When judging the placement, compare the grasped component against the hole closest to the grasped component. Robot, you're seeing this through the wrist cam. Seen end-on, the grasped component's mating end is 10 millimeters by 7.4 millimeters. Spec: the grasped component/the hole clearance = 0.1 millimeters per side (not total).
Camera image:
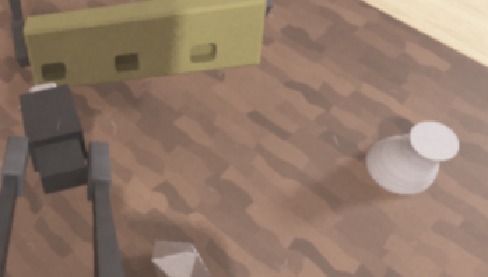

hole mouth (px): [53, 71]
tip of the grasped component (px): [43, 93]
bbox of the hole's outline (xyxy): [39, 61, 67, 81]
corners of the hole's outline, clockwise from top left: [39, 64], [64, 61], [67, 78], [43, 81]
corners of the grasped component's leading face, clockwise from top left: [28, 87], [54, 81], [58, 98], [33, 104]
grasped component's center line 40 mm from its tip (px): [60, 161]
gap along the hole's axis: 23.3 mm
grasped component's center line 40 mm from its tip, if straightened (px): [34, 161]
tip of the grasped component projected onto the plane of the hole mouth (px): [47, 64]

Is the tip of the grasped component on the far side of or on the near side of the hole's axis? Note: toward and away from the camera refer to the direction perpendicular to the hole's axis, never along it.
near side

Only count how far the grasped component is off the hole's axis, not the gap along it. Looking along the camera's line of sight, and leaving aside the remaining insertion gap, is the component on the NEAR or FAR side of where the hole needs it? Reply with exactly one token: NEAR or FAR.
NEAR

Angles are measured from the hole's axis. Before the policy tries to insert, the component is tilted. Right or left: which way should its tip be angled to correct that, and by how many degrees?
Right, 11 degrees

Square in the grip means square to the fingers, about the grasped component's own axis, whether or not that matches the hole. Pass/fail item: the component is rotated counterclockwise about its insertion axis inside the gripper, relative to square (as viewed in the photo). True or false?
True

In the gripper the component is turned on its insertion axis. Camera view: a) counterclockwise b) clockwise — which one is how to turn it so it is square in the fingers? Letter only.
b
